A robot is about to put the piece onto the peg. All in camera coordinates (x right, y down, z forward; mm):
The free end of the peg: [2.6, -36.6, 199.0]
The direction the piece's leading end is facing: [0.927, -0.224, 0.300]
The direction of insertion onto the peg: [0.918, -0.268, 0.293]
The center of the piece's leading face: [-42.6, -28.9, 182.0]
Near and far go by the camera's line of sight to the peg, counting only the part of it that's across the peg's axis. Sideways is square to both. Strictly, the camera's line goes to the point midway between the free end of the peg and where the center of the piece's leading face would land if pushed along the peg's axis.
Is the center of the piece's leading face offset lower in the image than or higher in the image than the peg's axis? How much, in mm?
Higher, 6 mm
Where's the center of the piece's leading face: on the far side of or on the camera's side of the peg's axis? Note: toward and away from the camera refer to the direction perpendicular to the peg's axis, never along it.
Camera's side
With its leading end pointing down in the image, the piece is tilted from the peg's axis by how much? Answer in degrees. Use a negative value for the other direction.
3
